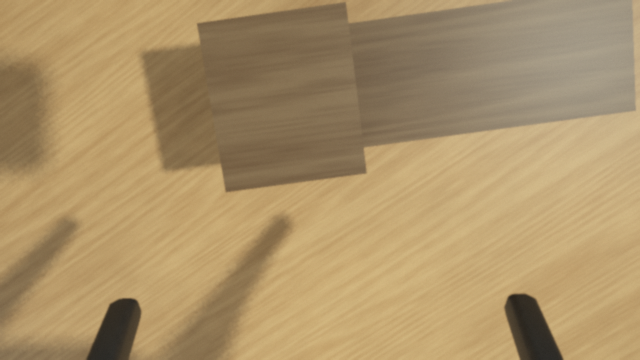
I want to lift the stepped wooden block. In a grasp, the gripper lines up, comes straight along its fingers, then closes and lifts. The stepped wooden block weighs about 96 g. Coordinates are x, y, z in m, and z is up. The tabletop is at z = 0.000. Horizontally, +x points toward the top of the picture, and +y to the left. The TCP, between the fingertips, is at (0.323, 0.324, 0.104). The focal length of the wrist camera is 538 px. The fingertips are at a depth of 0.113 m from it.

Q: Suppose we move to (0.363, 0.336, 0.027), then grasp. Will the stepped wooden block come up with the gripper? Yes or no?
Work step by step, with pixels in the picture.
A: Open fingertips: (173, 100) and (400, 97)
Their height above the table: 0.027 m
Way in: clear.
The fingers overlap it by 0.045 m from their tips.
Width at the pads: 0.041 m
Once gripped, the pads press on it head-on.
Weight: about 96 g
Center of mass: (349, 88)
The pads can hold that.
Answer: Yes

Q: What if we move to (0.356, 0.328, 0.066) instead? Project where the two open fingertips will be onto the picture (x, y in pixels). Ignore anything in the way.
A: (164, 132) and (450, 129)

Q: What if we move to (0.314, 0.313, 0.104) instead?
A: (196, 344) and (558, 340)

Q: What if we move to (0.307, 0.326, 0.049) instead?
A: (195, 282) and (439, 279)

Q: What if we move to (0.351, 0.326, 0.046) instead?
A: (190, 140) and (441, 137)
